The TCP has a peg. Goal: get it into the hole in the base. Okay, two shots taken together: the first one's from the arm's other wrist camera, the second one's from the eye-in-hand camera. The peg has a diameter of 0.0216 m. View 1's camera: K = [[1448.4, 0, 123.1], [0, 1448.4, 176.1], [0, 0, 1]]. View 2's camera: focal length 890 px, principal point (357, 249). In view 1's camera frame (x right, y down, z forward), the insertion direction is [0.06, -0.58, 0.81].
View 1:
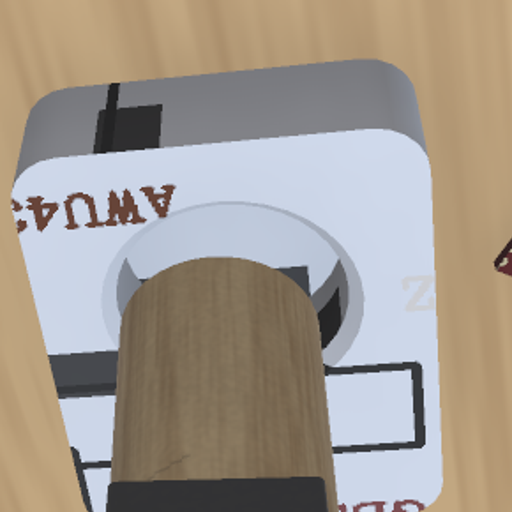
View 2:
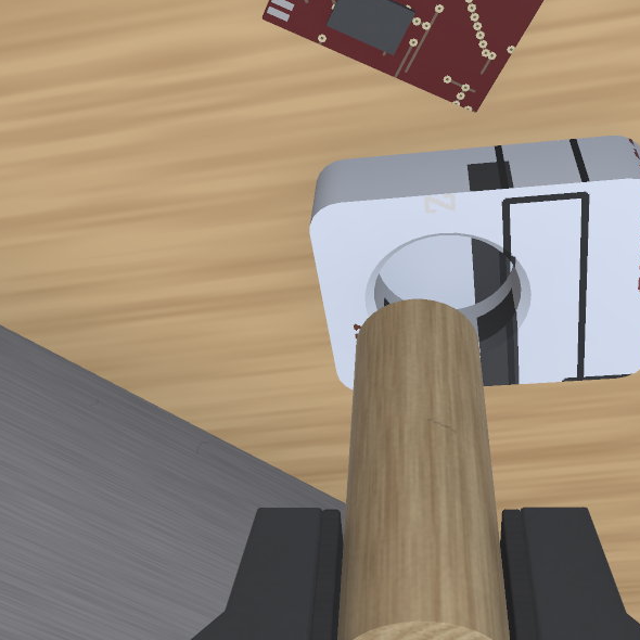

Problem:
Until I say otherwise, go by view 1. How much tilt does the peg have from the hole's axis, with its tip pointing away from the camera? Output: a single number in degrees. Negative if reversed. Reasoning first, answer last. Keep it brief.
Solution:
Tip at (219, 334)
10 mm back along its center line: (220, 399)
If it were straight, that would be at (218, 399)
The difference has a component of 0.0 px away from the camera
At about 7.09 px/mm, that's 0.0 / 7.09 = 0.0 mm
Its rear end leans asin(0.0 / 10) = 0° that way
Final answer: 0
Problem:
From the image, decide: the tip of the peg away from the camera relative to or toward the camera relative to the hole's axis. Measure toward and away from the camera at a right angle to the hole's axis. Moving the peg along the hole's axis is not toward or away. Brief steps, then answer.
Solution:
View 1: tip at (219, 334), hole at (231, 306)
View 2: tip at (417, 346), hole at (447, 300)
Let g be the gap along the axis, d the offset away from view 1's camera, and s the offset to the right in view 1
s ≈ -1.4 mm
In view 1 it looks 3.0 mm out along the axis: 0.65 g + 0.76 d = 3.0
In view 2 it looks -5.8 mm across the axis (right is positive): 1.0 d + 0.1 s = -5.8
Solving: g = 11.2 mm, d = -5.7 mm
Final answer: toward
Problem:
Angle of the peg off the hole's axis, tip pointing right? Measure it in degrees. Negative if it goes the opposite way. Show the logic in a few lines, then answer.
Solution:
Tip at (219, 334)
10 mm back along its center line: (220, 399)
If it were straight, that would be at (218, 399)
The difference has a component of 1.9 px right
At about 9.75 px/mm, that's 1.9 / 9.75 = 0.2 mm
Its rear end leans asin(0.2 / 10) = 1° that way, so its tip points left
Final answer: -1
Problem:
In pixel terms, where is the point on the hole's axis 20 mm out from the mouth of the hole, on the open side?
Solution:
(231, 430)
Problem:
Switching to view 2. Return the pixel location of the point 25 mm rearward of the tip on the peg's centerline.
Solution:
(419, 455)
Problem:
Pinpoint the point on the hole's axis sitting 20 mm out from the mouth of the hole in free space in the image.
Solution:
(452, 376)
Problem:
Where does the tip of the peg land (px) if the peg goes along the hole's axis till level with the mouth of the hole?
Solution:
(416, 305)
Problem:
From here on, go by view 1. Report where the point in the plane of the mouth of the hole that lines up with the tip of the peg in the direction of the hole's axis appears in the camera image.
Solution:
(219, 268)
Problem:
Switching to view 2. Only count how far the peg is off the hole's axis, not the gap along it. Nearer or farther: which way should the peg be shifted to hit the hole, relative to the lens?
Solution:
Nearer
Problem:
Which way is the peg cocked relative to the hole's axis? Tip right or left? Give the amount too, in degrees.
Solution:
0°
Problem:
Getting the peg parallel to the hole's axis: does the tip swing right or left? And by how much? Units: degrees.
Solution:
0°
